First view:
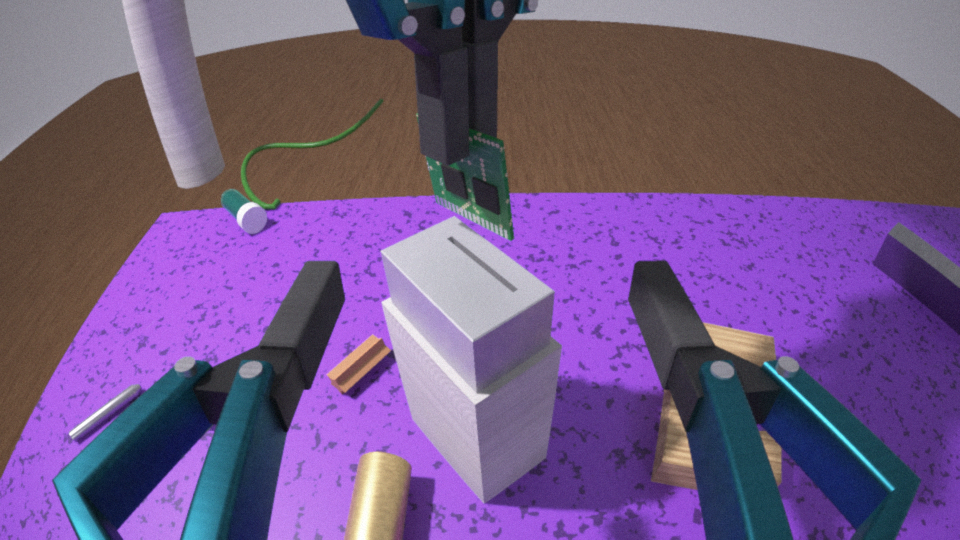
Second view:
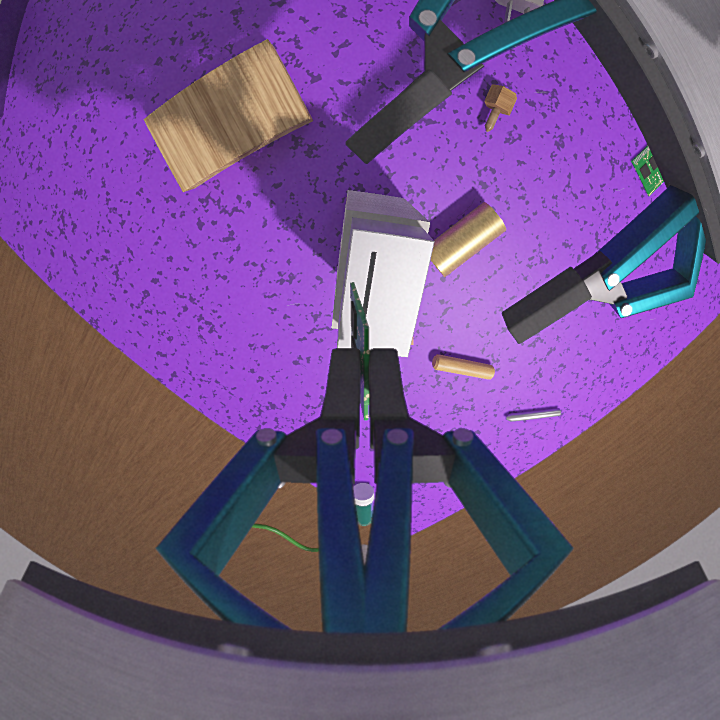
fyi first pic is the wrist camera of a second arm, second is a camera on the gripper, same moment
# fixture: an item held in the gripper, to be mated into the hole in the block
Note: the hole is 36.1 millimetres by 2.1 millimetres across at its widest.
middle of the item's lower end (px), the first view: [473, 220]
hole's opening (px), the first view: [480, 262]
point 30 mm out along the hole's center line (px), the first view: [476, 184]
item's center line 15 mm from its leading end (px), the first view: [466, 183]
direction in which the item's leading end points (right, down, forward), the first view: [0.12, 0.70, 0.70]
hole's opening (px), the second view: [367, 293]
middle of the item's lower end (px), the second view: [352, 324]
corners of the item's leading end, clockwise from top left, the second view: [349, 282], [354, 281], [355, 361], [351, 361]
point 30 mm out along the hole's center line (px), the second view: [371, 327]
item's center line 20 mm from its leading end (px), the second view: [359, 351]
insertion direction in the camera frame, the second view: [-0.04, -0.53, 0.85]
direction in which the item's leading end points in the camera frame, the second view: [-0.15, -0.54, 0.83]
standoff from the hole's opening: 9.8 mm
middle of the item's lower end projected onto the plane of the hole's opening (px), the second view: [352, 313]
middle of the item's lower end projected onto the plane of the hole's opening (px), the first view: [474, 243]
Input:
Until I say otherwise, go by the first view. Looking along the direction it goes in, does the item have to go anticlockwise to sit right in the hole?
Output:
No
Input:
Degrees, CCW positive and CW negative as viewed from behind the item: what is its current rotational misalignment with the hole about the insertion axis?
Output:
8°
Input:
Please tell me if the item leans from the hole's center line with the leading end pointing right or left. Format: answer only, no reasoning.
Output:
right
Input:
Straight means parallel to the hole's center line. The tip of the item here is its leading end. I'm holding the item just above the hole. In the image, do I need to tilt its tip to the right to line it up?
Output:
No
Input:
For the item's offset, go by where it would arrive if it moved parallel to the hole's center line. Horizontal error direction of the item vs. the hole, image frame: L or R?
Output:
L
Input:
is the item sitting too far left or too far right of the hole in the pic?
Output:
too far left
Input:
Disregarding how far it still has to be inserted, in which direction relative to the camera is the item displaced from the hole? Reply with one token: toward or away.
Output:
away
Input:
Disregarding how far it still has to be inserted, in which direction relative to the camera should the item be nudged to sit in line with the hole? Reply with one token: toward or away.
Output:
toward
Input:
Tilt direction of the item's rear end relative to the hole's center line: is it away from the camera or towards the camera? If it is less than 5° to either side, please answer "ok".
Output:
ok
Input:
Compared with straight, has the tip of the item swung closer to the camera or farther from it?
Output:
farther
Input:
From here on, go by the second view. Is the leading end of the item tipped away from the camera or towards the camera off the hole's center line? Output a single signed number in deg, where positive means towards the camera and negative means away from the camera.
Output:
1
